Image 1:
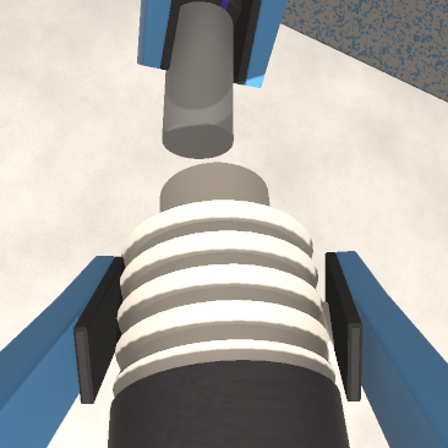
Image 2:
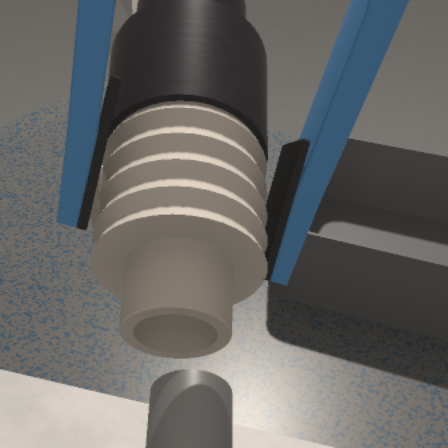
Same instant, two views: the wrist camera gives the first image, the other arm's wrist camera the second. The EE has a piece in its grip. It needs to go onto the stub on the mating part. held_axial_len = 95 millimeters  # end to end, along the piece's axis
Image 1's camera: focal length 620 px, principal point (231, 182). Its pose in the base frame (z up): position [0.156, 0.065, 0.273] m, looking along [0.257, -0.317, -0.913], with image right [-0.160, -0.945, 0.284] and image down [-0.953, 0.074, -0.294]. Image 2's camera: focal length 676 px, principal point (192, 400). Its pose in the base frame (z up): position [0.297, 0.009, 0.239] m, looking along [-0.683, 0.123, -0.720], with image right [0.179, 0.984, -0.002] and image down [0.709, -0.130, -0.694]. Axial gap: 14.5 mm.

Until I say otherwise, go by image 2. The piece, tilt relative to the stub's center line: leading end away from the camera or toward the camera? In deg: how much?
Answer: 13 deg away
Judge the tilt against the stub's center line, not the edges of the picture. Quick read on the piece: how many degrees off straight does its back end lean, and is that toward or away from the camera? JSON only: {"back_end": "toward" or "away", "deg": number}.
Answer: {"back_end": "toward", "deg": 13}
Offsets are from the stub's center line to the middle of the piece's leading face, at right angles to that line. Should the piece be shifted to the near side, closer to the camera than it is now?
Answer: No
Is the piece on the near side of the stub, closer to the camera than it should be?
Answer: Yes
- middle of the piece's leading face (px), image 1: (214, 197)
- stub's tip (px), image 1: (197, 141)
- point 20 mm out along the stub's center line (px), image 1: (195, 220)
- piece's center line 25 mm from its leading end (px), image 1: (220, 297)
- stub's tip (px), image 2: (191, 394)
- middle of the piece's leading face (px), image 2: (175, 334)
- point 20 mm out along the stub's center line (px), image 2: (194, 319)
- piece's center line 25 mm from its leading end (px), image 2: (180, 236)
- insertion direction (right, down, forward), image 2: [-0.03, 0.82, -0.57]
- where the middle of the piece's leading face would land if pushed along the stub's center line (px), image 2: (172, 390)
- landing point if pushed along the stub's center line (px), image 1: (215, 141)
